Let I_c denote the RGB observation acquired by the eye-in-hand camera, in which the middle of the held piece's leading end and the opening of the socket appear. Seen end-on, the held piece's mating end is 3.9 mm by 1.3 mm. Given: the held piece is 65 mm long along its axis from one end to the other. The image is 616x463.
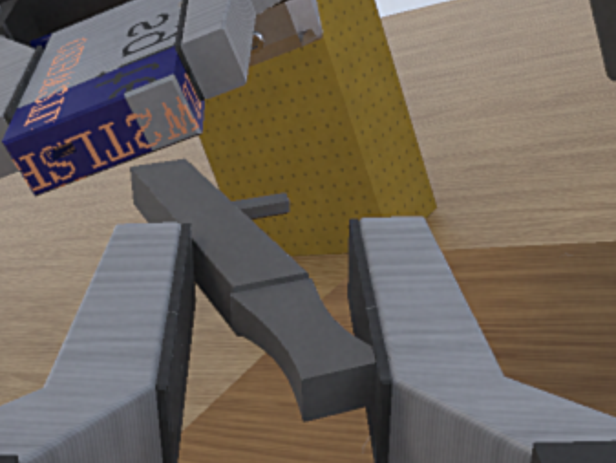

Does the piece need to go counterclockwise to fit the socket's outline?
Yes

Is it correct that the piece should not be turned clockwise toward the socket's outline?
Yes

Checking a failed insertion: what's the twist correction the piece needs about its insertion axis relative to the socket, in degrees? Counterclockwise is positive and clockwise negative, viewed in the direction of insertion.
21.3°

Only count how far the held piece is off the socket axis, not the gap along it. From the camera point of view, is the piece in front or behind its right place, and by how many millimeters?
In front, 7.9 mm

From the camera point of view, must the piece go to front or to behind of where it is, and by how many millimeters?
To behind, 7.9 mm

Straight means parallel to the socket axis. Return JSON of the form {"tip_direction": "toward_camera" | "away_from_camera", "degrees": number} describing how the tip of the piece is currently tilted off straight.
{"tip_direction": "away_from_camera", "degrees": 15.9}

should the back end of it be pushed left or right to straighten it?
left

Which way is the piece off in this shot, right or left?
It's off to the right.
